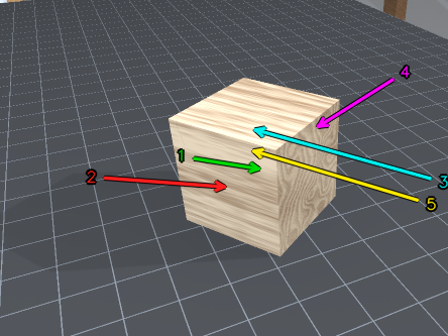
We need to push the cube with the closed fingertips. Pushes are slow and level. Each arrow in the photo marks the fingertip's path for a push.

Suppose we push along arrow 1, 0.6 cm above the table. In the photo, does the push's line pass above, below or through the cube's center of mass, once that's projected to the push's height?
Above it

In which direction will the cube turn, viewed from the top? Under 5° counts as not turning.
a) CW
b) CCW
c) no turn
a
